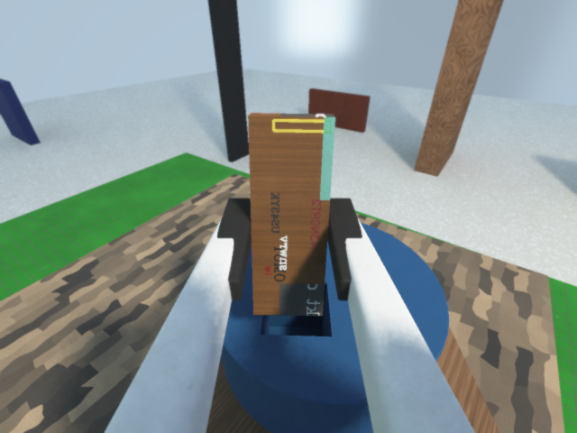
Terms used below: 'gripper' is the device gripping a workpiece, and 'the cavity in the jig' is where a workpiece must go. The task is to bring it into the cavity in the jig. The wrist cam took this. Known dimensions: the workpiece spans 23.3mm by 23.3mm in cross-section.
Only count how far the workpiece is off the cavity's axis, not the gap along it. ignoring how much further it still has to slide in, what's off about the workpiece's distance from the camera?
it's too close
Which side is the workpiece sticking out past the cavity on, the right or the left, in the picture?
left
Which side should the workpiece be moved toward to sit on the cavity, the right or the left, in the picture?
right
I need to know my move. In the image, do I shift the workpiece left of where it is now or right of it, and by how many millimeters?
Right of it, 3 mm
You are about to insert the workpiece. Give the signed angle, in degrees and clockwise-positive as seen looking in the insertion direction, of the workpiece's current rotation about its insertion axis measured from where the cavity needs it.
-2°
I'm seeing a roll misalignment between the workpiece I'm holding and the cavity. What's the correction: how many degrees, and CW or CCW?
2° CW
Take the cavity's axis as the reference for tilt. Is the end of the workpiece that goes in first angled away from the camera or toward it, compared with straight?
toward
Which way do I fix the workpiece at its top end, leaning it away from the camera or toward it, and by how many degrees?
Toward the camera, 15°
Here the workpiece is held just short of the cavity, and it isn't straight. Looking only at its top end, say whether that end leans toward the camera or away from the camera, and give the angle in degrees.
Away from the camera, 15°
